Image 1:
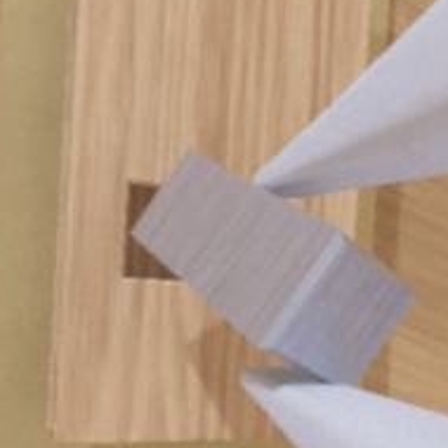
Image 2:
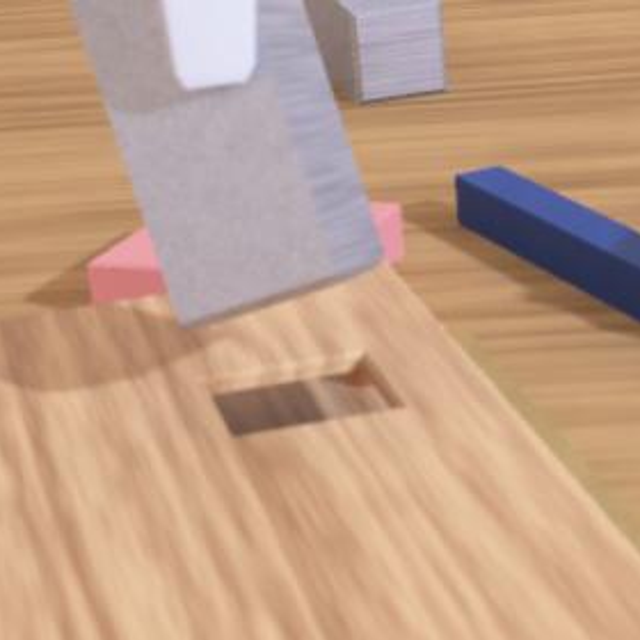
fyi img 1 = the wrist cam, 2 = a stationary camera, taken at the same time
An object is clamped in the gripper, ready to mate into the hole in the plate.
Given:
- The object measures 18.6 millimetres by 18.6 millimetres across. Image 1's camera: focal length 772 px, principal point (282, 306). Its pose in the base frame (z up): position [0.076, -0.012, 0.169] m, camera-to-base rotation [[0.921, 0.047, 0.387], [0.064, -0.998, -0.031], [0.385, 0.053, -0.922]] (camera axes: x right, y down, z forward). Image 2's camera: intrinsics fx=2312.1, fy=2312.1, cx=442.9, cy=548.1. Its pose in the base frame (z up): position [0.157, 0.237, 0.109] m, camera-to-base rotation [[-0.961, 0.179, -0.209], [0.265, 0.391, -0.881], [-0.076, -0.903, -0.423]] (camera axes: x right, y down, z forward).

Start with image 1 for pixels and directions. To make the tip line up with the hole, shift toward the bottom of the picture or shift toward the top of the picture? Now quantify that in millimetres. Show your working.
Tip at (194, 215), hole at (173, 234)
Gap along the axis ≈ 12.2 mm
Pushed straight in, it lands at (177, 218)
Its miss has a component of 16.0 px toward the top of the picture
Scale that way ≈ 4.96 px/mm
Offset = 16.0 / 4.96 = 3.2 mm
Answer: 3.2 mm down
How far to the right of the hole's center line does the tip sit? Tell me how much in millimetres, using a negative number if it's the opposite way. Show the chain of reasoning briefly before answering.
Tip at (194, 215), hole at (173, 234)
Gap along the axis ≈ 12.2 mm
Pushed straight in, it lands at (177, 218)
Its miss has a component of 4.1 px to the right
Scale that way ≈ 4.82 px/mm
Offset = 4.1 / 4.82 = 0.9 mm
Answer: 0.9
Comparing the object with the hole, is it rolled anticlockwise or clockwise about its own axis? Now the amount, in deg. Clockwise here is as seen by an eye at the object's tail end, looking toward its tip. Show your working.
Across its tip, its midline runs from (169, 250) to (218, 179)
Matched to the hole, that would run from (186, 256) to (201, 172)
So it's rolled about 27° clockwise
Answer: 27° clockwise
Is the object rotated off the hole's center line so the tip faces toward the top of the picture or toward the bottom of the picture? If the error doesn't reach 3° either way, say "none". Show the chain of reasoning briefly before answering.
Tip at (194, 215)
50 mm back along its center line: (339, 316)
If it were straight, that would be at (302, 193)
The difference has a component of 123.3 px toward the bottom of the picture
At about 7.55 px/mm, that's 123.3 / 7.55 = 16.3 mm
Its tail end leans asin(16.3 / 50) = 19° that way, so its tip points toward the top of the picture
Answer: Up
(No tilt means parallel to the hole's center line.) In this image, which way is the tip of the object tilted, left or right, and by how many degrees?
Left, 8 degrees
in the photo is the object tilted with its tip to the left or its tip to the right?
left
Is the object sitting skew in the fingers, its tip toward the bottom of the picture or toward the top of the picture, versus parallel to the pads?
Up
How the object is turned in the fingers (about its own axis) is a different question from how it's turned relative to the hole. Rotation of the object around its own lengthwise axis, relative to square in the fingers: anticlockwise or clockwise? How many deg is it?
25° clockwise
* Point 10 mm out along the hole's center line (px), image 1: (186, 232)
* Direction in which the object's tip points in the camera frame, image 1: [-0.49, -0.37, 0.79]
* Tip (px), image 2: (288, 298)
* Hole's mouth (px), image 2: (299, 391)
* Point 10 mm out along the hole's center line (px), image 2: (289, 307)
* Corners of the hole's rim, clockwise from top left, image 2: (202, 378), (360, 351), (400, 406), (232, 435)
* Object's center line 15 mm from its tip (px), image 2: (243, 165)
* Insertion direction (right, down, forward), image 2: [0.08, 0.90, 0.42]
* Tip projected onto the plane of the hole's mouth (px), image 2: (299, 402)
